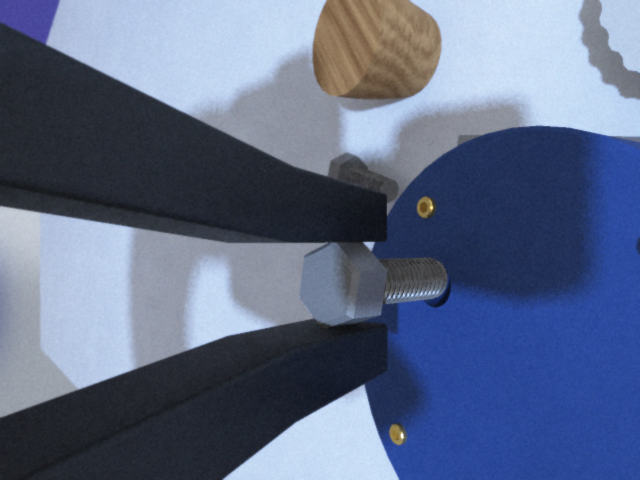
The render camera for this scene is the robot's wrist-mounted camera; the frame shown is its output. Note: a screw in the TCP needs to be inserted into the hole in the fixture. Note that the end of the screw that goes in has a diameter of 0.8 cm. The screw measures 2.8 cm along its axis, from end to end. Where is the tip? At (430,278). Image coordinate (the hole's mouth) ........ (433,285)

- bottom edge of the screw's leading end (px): (432,298)
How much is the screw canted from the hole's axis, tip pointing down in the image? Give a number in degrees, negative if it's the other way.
0
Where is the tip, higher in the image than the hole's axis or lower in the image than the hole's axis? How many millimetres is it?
1.4 mm higher
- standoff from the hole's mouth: 0.7 mm
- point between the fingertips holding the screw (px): (351,280)
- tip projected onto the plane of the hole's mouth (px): (433,277)
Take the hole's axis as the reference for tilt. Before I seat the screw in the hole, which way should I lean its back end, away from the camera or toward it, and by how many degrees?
Away from the camera, by 10 degrees.
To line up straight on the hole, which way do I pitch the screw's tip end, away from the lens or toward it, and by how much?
Toward the lens, 10°
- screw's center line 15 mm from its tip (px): (380,281)
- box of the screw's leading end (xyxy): [414, 258, 448, 297]
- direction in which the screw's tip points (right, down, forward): [0.73, 0.01, 0.68]
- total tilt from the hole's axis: 10°
